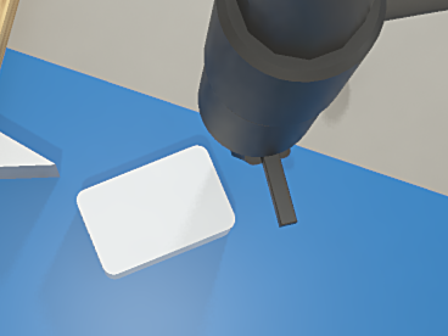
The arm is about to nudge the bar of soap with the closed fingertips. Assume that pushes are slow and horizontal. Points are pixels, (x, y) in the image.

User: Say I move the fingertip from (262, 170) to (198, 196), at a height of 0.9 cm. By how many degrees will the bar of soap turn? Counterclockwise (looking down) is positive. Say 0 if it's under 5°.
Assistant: 0
